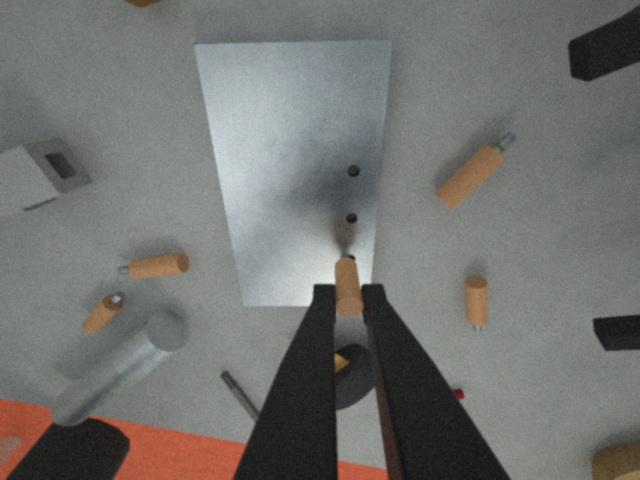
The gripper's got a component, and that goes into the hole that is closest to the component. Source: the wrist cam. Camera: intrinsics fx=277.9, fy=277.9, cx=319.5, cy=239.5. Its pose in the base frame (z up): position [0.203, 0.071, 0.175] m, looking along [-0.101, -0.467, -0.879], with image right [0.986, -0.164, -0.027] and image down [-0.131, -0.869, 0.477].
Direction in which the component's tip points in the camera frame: [0.03, -0.48, 0.88]
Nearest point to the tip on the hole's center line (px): (350, 258)

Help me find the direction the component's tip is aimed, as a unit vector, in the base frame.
[0.00, 0.00, -1.00]
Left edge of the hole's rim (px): (345, 259)

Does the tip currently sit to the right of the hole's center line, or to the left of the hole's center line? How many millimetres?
3 mm left

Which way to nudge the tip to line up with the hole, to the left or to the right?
Right

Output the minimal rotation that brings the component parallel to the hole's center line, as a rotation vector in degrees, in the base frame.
[0, 0, 0]
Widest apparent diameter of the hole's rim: 10 px
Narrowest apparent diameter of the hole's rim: 9 px
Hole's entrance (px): (350, 258)

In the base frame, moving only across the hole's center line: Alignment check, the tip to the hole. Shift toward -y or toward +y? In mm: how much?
2 mm -y

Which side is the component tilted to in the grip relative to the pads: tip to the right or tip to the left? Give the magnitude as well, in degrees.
0°
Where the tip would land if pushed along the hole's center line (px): (344, 256)
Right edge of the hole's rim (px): (355, 258)
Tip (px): (344, 257)

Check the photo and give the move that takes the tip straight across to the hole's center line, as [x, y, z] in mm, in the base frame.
[2.7, -1.6, 0.0]

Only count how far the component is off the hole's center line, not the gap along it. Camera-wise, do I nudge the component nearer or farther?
farther

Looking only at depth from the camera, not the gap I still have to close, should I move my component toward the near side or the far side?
Toward the far side.
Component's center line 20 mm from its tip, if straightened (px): (346, 279)

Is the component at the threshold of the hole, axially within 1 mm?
Yes
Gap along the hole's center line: 0 mm
